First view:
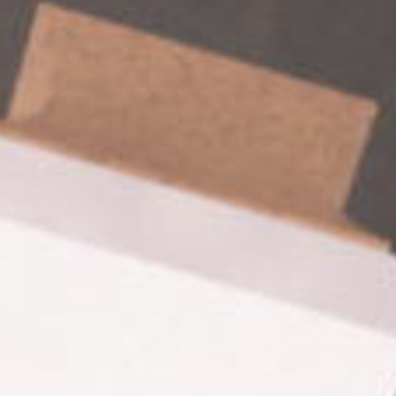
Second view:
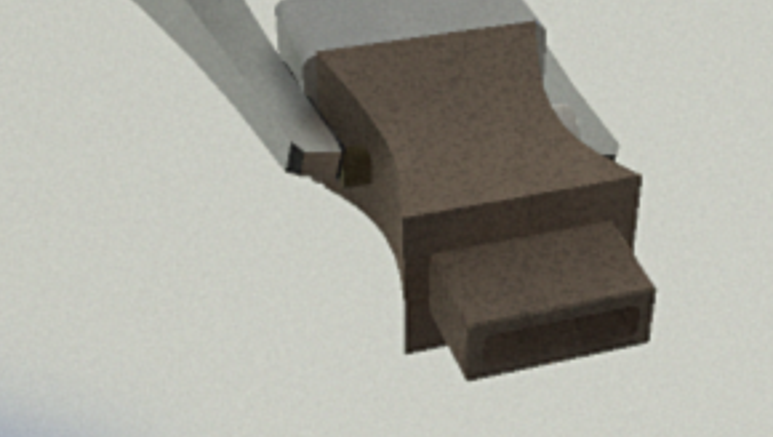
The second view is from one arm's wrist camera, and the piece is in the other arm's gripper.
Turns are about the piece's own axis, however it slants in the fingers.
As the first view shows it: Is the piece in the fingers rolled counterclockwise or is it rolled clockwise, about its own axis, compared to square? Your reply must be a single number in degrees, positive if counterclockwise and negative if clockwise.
-14.0
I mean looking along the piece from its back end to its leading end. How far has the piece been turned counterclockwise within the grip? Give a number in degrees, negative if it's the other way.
-14.0
